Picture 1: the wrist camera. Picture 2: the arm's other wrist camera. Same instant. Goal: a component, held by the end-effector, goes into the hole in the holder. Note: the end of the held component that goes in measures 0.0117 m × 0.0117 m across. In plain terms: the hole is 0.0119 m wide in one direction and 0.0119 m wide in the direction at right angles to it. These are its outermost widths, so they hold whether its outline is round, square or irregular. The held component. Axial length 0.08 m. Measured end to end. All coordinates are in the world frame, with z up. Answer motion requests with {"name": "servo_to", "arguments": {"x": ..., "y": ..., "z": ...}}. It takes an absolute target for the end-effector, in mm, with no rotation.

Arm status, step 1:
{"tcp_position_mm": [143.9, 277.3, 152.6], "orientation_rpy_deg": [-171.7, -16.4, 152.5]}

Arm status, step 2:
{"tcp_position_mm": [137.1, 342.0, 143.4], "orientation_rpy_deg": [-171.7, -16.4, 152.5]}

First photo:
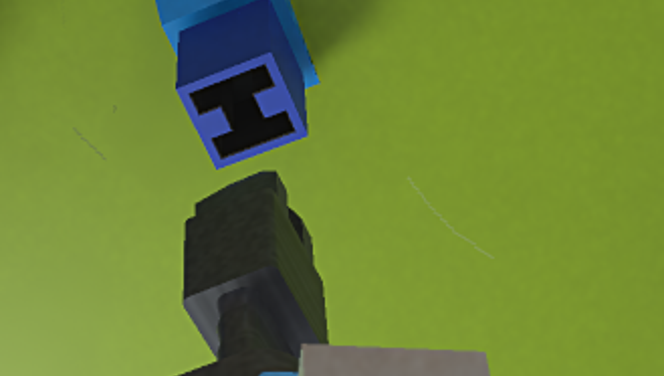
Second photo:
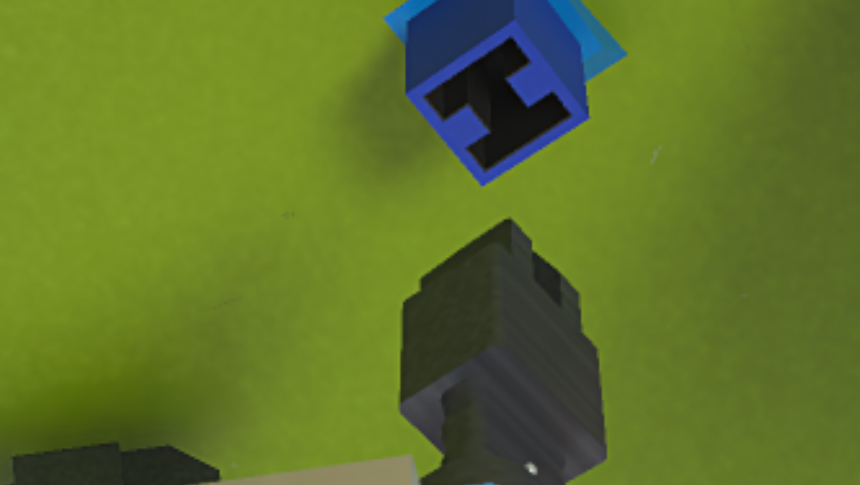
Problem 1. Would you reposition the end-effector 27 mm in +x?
{"name": "servo_to", "arguments": {"x": 164.1, "y": 342.0, "z": 143.4}}
